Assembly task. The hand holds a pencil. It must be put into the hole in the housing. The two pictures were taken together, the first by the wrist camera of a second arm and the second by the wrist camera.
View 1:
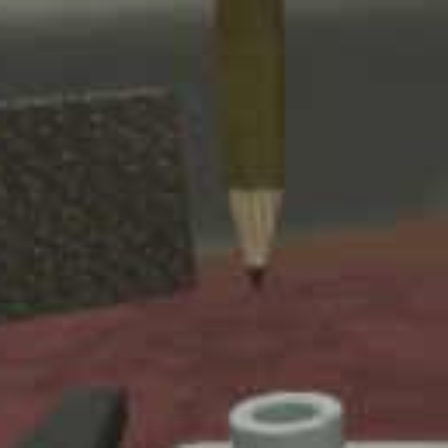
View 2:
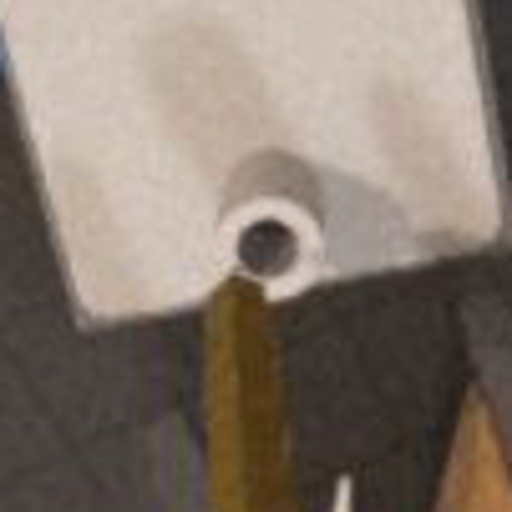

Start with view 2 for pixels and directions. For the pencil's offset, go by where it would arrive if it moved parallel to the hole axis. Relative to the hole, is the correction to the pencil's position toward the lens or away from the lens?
Away from the lens
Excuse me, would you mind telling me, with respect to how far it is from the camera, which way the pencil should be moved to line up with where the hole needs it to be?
Farther from the camera
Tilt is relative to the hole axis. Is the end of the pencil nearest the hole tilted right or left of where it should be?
left
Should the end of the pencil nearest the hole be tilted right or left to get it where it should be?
right
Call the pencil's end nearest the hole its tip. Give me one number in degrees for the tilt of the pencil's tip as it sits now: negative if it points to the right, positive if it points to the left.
+3°
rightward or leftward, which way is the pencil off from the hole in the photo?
leftward
